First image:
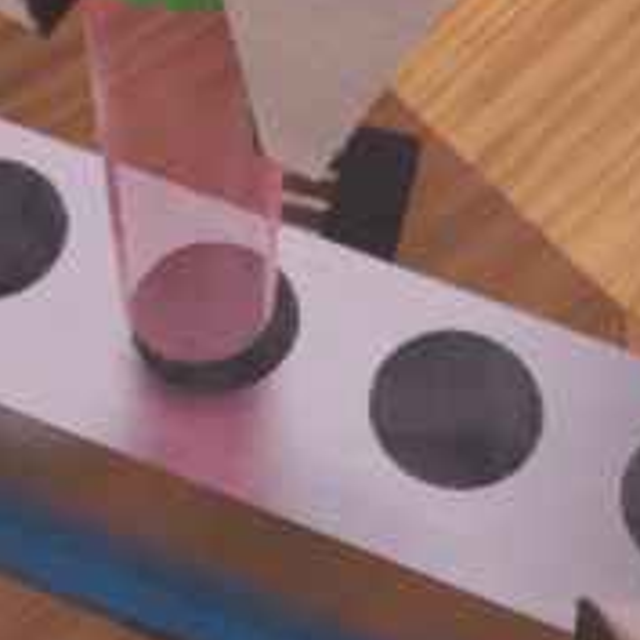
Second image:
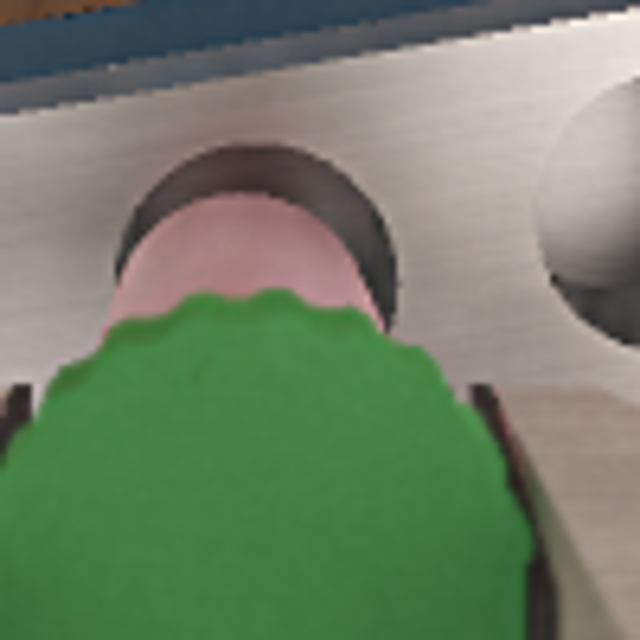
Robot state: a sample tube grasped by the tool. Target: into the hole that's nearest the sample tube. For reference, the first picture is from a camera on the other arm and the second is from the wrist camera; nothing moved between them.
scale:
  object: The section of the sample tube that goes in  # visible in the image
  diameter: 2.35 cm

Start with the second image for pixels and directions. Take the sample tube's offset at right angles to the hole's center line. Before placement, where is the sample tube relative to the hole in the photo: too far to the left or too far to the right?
It's too far to the left.

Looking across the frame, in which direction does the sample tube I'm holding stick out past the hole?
To the left.

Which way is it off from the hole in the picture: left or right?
Left

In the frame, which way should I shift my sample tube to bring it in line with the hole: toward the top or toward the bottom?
top

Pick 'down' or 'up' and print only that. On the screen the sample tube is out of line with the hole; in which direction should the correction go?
up

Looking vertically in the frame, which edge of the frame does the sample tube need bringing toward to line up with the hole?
The top edge
